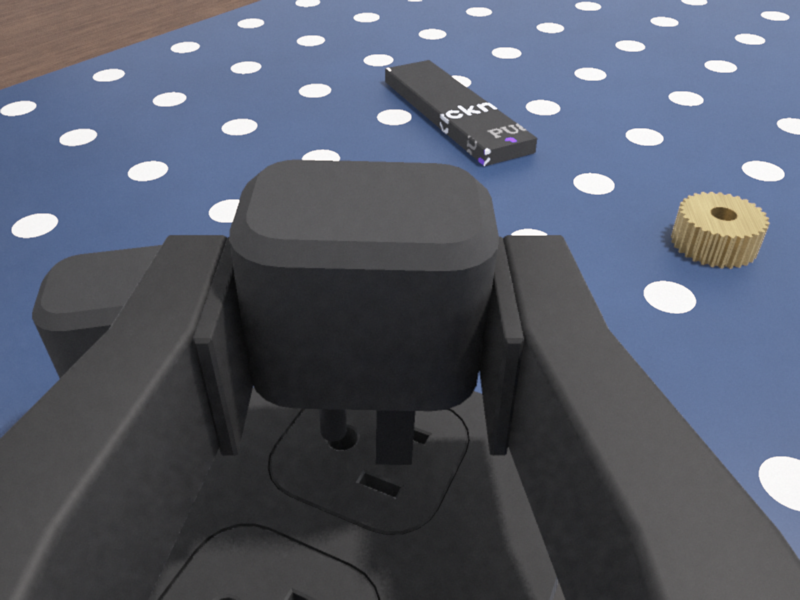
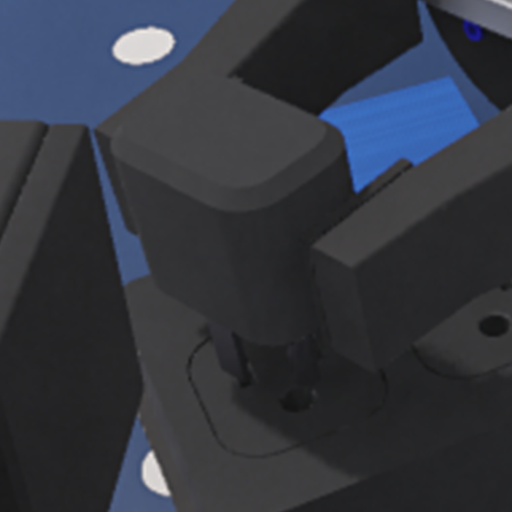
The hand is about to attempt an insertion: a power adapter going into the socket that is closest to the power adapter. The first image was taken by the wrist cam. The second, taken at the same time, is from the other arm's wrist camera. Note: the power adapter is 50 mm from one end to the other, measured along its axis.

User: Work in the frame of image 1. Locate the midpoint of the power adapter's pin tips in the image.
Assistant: (365, 433)
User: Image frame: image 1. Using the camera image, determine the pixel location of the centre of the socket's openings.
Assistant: (370, 447)
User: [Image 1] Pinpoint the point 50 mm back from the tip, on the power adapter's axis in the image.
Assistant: (366, 200)
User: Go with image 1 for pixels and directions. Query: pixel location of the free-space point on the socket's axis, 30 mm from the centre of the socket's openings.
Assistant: (363, 327)
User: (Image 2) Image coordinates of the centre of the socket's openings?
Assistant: (286, 376)
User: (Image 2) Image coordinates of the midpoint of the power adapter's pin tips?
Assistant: (284, 366)
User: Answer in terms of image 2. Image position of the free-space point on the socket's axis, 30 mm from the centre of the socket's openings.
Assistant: (256, 248)
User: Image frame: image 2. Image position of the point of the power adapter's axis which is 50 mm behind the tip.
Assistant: (223, 130)
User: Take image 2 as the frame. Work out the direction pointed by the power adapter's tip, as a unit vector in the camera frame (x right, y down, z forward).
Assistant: [0.07, 0.76, 0.65]
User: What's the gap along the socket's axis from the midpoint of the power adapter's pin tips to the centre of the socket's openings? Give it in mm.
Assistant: 4 mm
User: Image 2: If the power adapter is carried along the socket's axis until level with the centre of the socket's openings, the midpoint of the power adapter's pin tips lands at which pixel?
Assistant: (287, 380)
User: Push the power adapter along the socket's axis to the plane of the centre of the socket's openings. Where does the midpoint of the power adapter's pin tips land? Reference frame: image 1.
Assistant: (366, 445)
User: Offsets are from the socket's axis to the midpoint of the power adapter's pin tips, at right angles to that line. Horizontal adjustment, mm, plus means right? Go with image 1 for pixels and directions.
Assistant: 1 mm
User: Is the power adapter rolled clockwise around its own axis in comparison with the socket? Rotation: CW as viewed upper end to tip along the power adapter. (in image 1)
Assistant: No
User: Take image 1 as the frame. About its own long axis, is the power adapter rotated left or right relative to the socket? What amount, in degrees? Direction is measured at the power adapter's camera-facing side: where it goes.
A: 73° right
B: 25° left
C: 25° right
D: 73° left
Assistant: C
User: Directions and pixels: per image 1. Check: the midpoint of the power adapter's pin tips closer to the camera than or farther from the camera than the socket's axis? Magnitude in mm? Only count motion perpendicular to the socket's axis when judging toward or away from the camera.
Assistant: Farther, 1 mm
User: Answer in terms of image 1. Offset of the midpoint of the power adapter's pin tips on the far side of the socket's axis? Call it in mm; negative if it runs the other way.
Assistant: +1
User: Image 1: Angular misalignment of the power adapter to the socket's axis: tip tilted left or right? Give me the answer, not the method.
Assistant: Left
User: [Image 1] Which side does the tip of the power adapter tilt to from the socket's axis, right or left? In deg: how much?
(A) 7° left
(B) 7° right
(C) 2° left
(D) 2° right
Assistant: C
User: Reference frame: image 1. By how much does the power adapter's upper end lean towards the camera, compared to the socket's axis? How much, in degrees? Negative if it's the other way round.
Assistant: +1
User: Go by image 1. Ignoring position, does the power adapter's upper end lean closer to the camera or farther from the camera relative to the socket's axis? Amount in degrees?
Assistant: Closer, 1°
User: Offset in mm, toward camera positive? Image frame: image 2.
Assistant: 1 mm
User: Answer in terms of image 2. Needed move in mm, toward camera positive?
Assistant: -1 mm
